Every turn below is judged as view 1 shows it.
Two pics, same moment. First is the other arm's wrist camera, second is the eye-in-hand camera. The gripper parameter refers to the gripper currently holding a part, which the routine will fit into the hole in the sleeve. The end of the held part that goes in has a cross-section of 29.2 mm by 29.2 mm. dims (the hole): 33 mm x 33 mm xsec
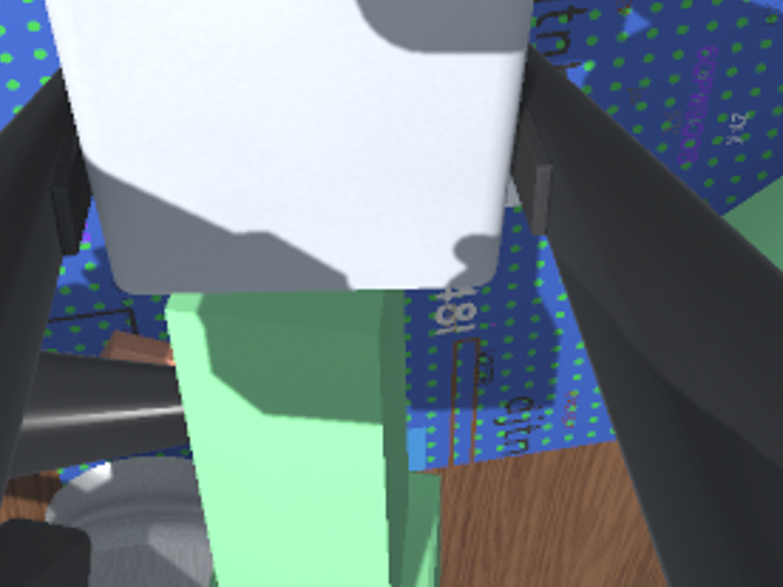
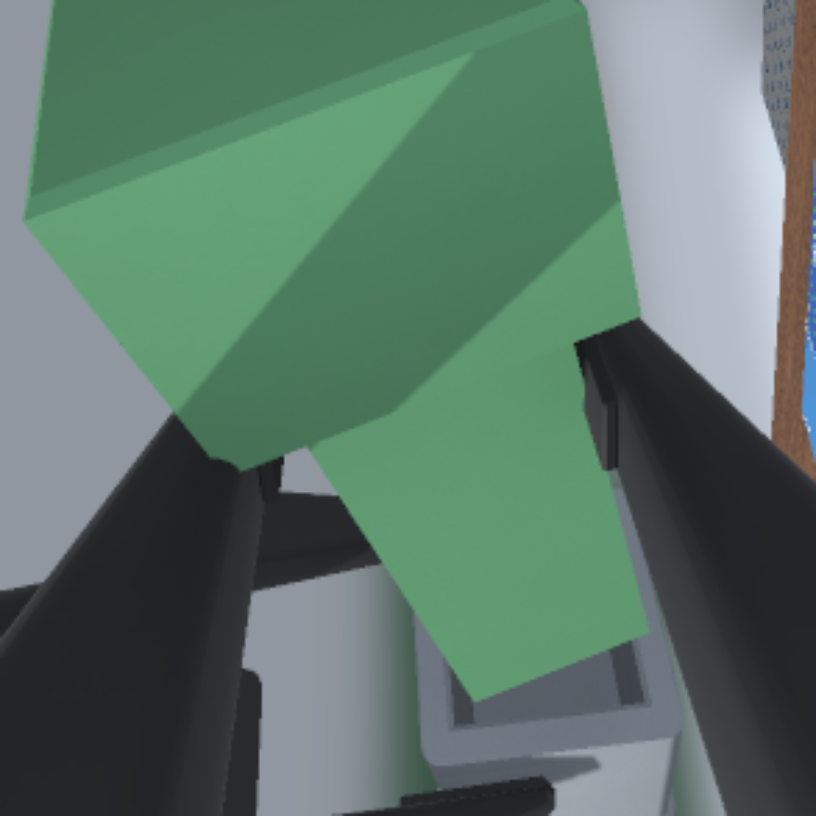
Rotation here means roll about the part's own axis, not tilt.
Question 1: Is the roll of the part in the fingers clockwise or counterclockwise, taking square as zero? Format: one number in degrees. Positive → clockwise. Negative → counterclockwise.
11
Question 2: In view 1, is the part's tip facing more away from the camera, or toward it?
Toward
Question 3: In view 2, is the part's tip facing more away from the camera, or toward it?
Away
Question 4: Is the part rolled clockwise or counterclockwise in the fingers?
Clockwise
